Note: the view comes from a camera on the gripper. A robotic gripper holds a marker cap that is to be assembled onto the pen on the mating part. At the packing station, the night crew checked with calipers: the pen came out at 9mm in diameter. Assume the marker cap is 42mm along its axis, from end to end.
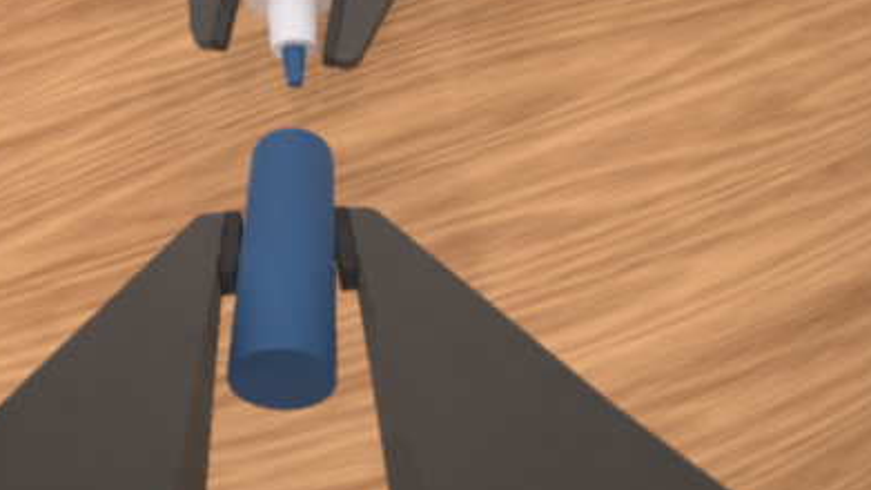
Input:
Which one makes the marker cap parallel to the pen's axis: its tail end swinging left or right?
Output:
Right
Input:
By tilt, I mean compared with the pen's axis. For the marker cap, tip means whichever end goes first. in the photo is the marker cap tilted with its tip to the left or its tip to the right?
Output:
right
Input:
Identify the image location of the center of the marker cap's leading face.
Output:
(292, 159)
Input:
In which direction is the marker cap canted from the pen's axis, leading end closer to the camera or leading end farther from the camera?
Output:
Farther
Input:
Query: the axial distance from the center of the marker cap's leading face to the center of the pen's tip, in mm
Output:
15.0
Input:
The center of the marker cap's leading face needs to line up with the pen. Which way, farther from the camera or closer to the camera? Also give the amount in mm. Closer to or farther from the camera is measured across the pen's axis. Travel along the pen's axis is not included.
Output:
4.1 mm farther
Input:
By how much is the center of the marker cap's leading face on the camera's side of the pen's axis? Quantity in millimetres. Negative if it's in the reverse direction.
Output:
4.1
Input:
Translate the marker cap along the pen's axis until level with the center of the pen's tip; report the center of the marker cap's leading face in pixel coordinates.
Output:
(288, 74)
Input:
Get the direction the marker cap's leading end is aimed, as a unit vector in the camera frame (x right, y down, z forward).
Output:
[0.03, -0.63, 0.77]
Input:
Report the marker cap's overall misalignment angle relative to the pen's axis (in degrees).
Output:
33
